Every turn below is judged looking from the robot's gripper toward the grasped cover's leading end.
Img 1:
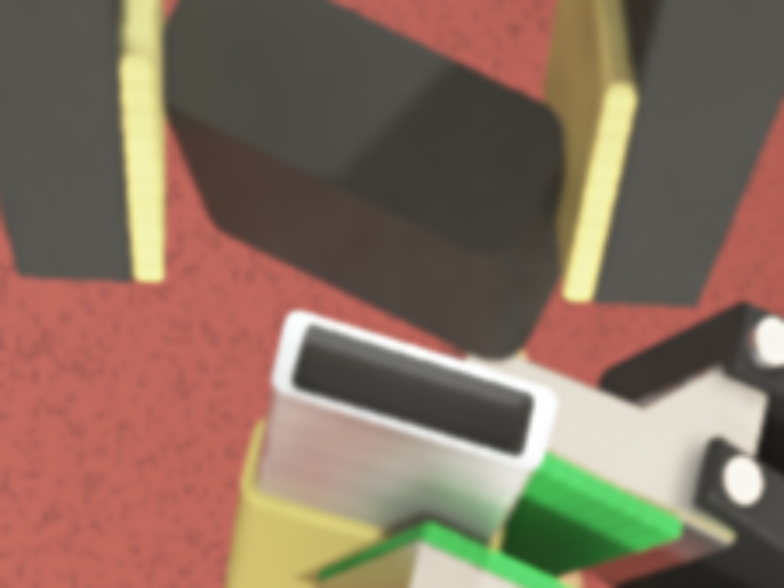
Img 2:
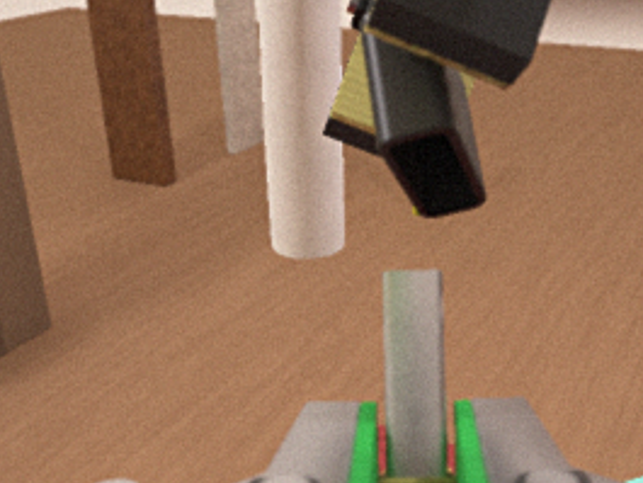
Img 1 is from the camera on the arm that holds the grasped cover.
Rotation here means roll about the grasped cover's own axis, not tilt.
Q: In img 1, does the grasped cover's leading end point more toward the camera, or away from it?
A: Away
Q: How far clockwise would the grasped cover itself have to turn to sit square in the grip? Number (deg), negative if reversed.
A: -27
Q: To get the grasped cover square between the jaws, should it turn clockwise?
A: No
